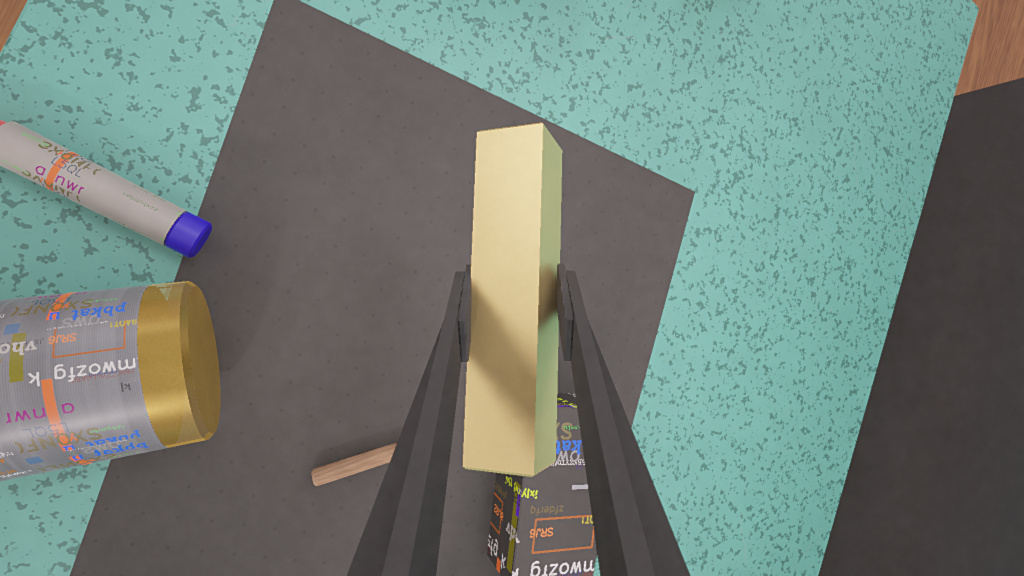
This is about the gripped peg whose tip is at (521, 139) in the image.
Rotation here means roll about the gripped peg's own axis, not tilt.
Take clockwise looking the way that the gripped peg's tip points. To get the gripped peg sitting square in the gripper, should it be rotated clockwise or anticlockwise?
clockwise
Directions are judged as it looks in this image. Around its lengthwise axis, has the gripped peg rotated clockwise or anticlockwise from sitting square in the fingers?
anticlockwise
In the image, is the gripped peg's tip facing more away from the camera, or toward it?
away
